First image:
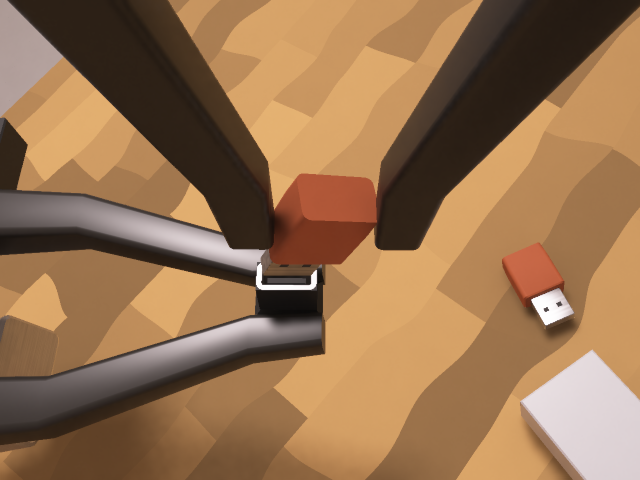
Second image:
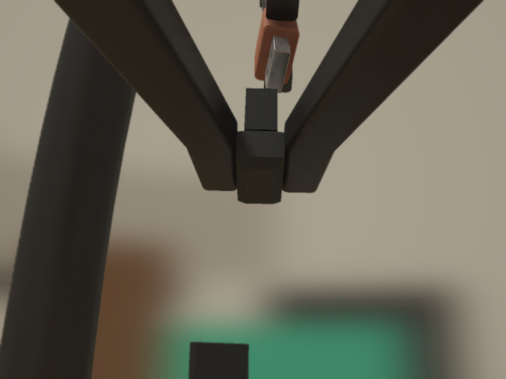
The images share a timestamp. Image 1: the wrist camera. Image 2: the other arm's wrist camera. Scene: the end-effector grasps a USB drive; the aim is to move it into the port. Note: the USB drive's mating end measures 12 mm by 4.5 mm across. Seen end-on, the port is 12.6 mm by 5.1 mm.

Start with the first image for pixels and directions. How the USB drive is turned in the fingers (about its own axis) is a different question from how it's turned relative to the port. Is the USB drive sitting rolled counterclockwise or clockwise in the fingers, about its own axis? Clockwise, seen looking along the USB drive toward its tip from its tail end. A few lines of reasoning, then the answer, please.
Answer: Across its tip, its midline runs from (261, 266) to (310, 267)
Square in the fingers, that would run from (260, 262) to (310, 271)
So it's rolled about 10° counterclockwise
=> counterclockwise
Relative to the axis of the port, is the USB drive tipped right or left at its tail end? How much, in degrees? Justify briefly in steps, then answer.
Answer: Tip at (286, 266)
30 mm back along its center line: (336, 201)
If it were straight, that would be at (278, 198)
The difference has a component of 57.6 px right
At about 5.24 px/mm, that's 57.6 / 5.24 = 11.0 mm
Its tail end leans asin(11.0 / 30) = 22° that way, so its tip points left
=> right, 22 degrees
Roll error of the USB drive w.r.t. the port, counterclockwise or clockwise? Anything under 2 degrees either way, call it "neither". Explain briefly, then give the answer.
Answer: Across its tip, its midline runs from (261, 266) to (310, 267)
Matched to the port, that would run from (260, 262) to (310, 271)
So it's rolled about 10° counterclockwise
=> counterclockwise
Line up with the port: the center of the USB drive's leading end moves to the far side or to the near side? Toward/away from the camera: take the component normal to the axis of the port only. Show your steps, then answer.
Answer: The first image: tip at (286, 266), port at (286, 276)
The second image: tip at (277, 72), port at (261, 109)
Let g be the gap along the axis, d the offset away from the first image's camera, and s the offset to the right in the first image
s ≈ 0.1 mm
In the first image it looks 2.1 mm out along the axis: 0.42 g + 0.91 d = 2.1
In the second image it looks 10.1 mm out along the axis: 0.74 g + 0.09 d - 0.67 s = 10.1
Solving: g = 14.3 mm, d = -4.3 mm
=> far side
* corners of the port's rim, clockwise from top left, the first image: (261, 266), (311, 266), (311, 285), (261, 285)
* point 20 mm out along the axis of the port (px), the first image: (282, 238)
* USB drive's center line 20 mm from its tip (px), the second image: (275, 46)
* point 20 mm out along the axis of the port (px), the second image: (262, 55)
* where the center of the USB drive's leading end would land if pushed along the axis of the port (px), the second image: (277, 111)
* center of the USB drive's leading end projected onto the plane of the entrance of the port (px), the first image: (288, 291)
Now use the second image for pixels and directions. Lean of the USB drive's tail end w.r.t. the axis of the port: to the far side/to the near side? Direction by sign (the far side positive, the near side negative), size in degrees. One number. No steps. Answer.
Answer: 22
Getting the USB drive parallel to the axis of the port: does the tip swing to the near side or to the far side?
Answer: far side
